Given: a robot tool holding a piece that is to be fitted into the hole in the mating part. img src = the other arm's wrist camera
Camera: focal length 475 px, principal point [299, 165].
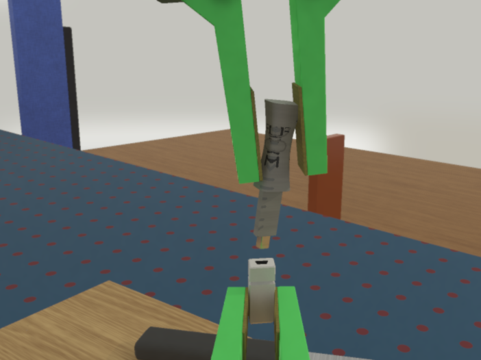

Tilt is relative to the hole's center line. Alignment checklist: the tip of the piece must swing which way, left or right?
right
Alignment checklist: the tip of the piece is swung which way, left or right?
left
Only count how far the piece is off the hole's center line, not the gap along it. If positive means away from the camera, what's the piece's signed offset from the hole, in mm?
-3.9 mm
